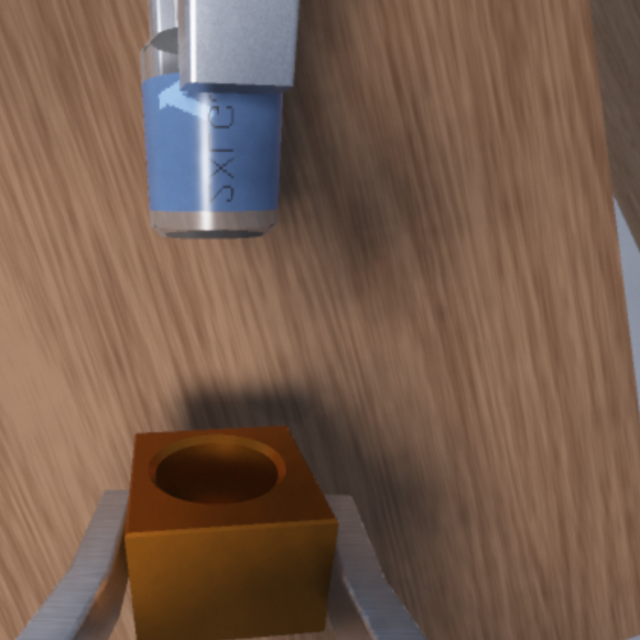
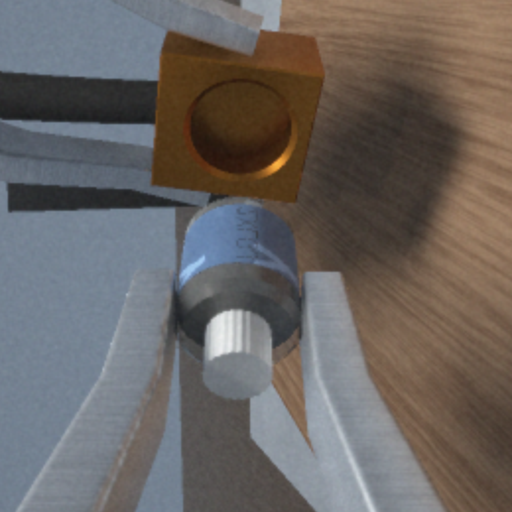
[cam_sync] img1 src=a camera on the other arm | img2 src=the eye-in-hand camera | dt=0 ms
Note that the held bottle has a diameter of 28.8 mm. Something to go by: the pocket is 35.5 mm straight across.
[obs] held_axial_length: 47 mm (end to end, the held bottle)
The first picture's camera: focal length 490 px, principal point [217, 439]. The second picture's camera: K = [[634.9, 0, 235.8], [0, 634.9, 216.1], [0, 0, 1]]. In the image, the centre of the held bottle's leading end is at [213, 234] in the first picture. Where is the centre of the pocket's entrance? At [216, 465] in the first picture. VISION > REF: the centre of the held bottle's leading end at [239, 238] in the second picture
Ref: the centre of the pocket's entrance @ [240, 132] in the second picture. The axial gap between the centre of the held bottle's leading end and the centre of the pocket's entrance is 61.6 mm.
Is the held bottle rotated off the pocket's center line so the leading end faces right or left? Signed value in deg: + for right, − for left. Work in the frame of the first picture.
0
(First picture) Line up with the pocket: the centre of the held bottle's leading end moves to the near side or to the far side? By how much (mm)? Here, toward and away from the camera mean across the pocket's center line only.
near side, 0.3 mm
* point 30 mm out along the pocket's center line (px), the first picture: [216, 365]
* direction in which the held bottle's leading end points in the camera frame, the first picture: [0.01, 0.89, 0.46]
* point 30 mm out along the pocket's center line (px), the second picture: [239, 177]
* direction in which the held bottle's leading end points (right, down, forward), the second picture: [0.01, -0.56, 0.83]
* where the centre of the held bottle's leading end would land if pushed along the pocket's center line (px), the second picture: [241, 132]
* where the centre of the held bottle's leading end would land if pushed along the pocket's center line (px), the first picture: [215, 464]
